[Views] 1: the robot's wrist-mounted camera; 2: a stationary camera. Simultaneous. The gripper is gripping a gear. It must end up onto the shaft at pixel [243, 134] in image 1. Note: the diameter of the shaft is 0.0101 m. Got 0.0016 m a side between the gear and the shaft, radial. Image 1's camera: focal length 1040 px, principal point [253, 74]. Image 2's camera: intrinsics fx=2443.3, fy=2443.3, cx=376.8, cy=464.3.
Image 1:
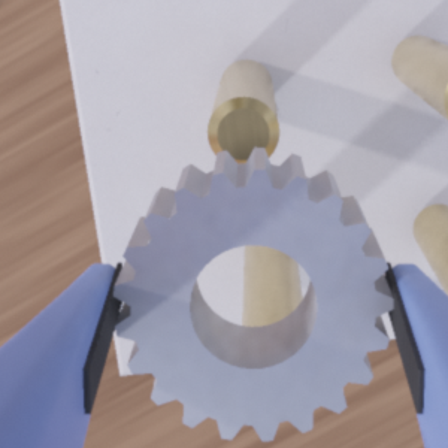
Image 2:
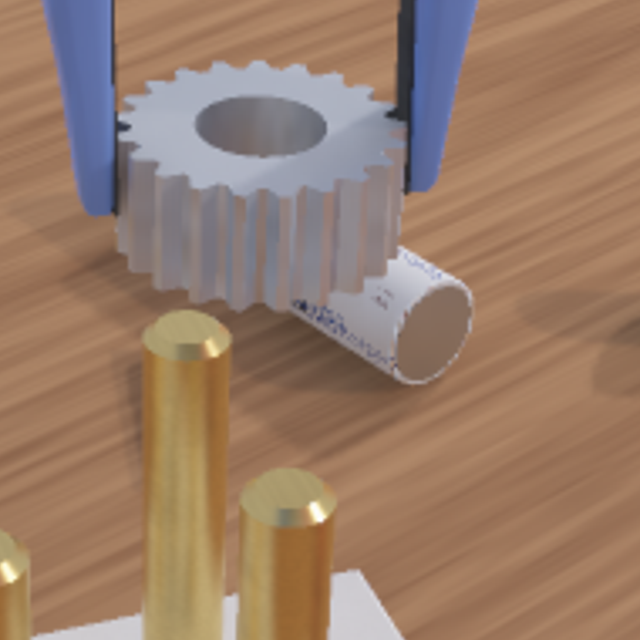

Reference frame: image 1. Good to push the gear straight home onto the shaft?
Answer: Not yet. Move the gear 1 mm left and 12 mm up in the image. Then push it straight on.
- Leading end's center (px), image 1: [253, 271]
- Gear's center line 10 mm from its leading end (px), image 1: [253, 299]
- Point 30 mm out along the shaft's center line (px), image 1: [240, 180]
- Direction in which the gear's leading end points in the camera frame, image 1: [0.00, -0.11, 0.99]
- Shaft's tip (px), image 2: [288, 488]
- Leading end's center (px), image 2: [257, 237]
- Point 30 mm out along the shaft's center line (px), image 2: [299, 237]
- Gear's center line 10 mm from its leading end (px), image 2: [260, 150]
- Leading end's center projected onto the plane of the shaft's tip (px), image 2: [251, 423]
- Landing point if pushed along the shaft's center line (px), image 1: [253, 221]
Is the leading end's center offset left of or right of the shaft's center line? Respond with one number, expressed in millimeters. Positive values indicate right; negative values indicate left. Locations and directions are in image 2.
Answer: -4
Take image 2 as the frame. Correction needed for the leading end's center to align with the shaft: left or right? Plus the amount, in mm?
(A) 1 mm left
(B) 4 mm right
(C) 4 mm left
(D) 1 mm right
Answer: B
